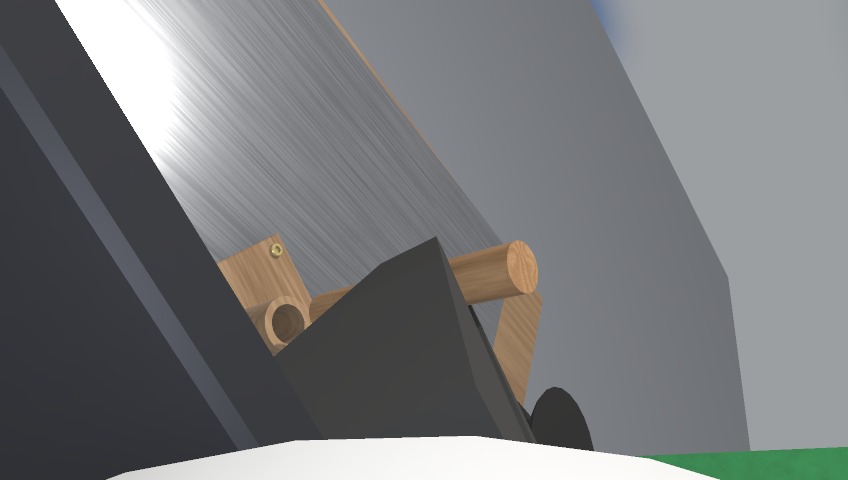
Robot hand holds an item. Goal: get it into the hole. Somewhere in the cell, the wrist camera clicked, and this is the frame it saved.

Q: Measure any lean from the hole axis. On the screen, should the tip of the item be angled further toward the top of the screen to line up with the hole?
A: No
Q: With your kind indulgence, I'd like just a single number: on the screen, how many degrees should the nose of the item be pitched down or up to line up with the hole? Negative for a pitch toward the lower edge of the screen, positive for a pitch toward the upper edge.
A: -1.8°
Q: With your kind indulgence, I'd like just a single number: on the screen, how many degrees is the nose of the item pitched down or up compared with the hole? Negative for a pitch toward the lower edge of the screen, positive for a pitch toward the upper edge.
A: +1.8°
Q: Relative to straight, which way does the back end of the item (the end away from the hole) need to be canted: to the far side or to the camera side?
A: Far side
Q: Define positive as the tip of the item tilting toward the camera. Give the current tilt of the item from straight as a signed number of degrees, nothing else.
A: -5.5
